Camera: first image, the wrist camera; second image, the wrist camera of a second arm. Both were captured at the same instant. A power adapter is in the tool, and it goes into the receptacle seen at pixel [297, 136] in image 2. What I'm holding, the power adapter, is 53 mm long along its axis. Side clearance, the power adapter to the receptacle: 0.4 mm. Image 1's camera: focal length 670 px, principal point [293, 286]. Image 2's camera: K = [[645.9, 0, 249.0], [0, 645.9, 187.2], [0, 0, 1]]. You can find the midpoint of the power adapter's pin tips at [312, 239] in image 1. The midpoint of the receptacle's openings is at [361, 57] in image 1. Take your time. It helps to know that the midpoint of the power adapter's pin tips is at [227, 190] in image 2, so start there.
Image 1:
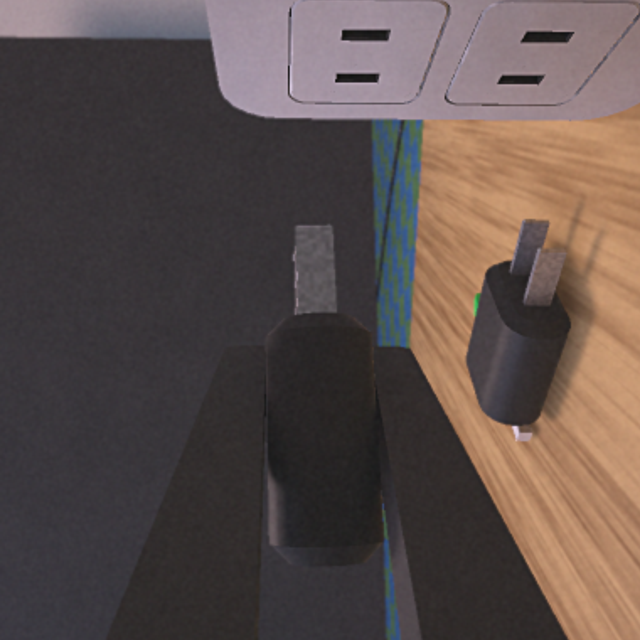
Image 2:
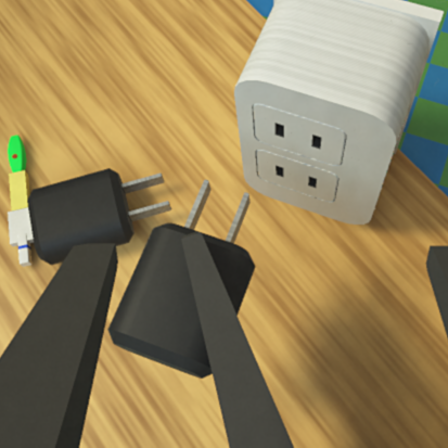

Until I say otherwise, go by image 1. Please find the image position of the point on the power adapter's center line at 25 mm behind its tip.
[317, 378]

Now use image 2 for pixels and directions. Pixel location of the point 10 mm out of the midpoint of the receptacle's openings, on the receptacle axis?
[287, 161]

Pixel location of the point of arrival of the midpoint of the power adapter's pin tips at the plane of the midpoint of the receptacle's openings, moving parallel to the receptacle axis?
[262, 111]

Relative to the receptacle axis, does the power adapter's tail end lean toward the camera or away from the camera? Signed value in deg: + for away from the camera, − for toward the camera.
1.5

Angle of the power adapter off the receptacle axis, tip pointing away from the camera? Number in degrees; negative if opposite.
-1.5

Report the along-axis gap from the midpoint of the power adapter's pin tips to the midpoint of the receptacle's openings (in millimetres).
29

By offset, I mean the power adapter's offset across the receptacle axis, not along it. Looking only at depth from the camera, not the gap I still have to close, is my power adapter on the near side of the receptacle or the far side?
It's on the near side.

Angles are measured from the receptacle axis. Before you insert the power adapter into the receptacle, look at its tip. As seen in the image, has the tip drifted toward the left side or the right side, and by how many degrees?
The left side, 1.6 degrees

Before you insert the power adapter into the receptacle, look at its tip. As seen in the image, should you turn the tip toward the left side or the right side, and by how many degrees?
The right side, 1.6 degrees

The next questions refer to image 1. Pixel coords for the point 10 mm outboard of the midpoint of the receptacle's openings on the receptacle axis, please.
[362, 109]

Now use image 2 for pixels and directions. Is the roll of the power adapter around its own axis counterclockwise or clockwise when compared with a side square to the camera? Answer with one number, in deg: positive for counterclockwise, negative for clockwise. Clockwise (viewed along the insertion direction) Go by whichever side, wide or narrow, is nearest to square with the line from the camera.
13.3

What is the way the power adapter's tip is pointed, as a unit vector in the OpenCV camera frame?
[0.35, -0.87, 0.36]

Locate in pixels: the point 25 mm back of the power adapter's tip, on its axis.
[196, 266]

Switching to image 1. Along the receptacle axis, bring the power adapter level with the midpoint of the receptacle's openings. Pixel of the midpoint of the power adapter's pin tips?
[311, 93]
